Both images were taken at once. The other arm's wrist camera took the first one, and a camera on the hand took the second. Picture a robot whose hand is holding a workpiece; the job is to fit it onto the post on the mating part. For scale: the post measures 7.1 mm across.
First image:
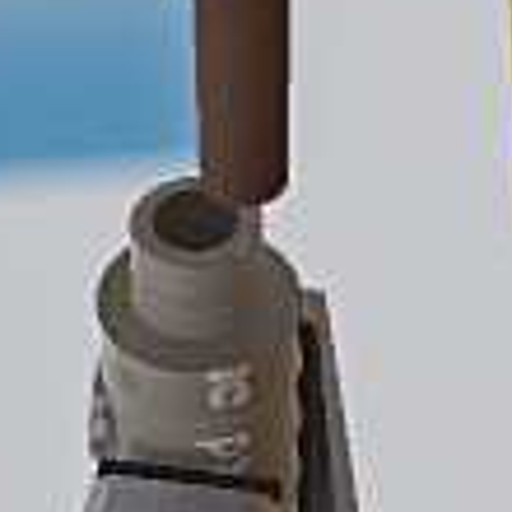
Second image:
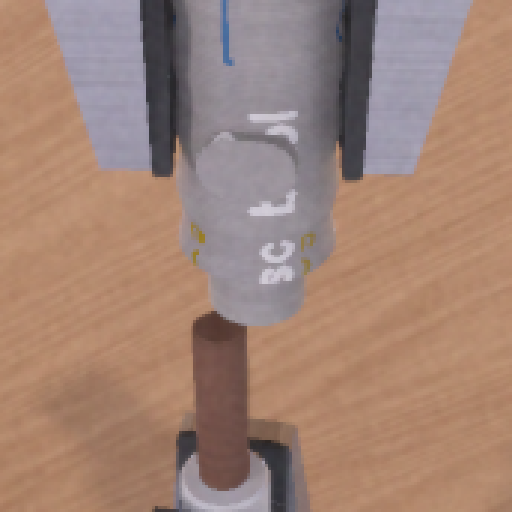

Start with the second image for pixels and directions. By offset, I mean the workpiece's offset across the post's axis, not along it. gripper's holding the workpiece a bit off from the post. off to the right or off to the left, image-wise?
to the right
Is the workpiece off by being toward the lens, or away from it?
Toward the lens, 5 mm.
